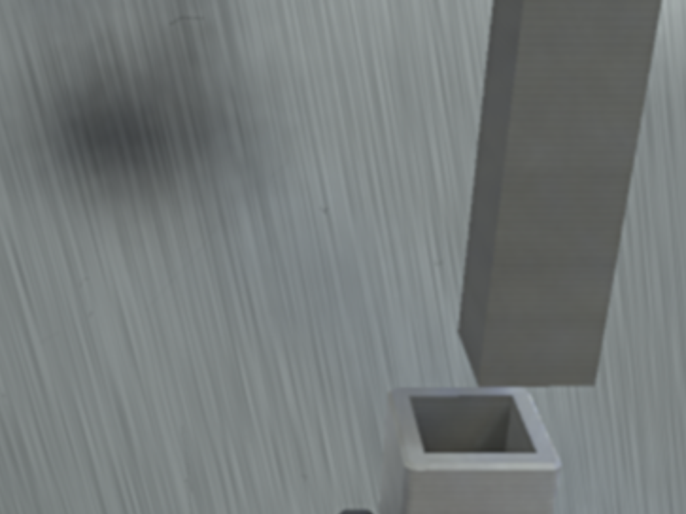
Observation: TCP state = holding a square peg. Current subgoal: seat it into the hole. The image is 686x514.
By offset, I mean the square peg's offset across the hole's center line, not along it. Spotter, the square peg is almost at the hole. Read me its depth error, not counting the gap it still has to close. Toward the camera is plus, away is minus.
+1.4 mm

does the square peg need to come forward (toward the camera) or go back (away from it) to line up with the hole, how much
back, 1.4 mm

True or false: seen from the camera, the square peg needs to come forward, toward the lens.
False

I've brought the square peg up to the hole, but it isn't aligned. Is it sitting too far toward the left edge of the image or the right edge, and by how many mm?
The right edge, 3.8 mm

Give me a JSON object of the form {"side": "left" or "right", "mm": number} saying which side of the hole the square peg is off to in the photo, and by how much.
{"side": "right", "mm": 3.8}
